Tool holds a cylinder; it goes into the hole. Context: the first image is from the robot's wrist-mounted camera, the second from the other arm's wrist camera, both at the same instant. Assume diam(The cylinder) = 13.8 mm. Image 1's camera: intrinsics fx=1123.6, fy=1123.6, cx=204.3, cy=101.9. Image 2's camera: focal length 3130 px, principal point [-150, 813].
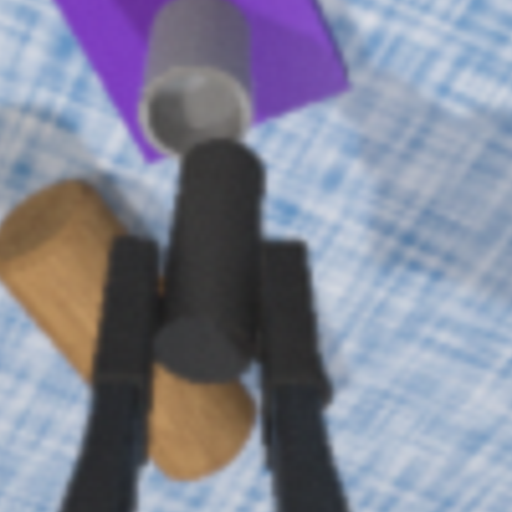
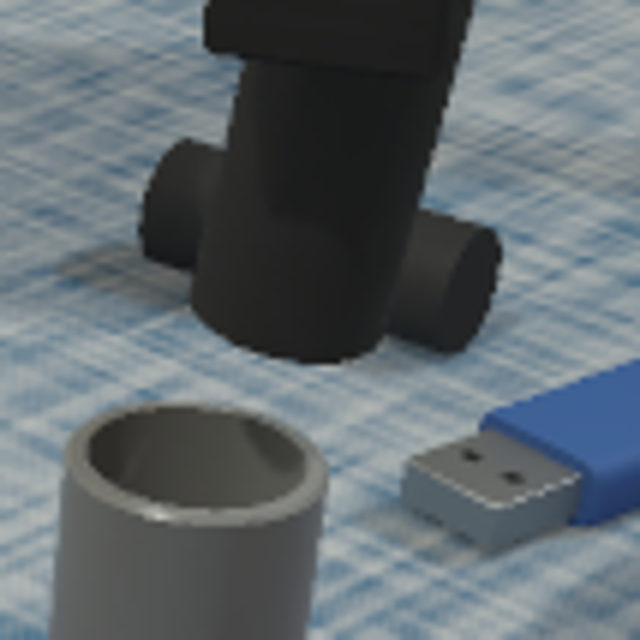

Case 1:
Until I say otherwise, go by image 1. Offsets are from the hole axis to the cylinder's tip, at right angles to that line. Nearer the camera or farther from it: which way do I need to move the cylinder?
Nearer the camera.

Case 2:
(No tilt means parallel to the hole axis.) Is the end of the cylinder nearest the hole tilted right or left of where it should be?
right

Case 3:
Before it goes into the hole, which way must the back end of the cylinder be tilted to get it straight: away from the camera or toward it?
The back end must be tilted 7.0° toward the camera.

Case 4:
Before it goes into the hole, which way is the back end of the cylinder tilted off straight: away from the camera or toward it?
The back end is tilted 7.0° away from the camera.

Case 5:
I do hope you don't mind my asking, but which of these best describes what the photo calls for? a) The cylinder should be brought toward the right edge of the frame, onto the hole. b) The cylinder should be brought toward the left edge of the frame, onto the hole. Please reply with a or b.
b
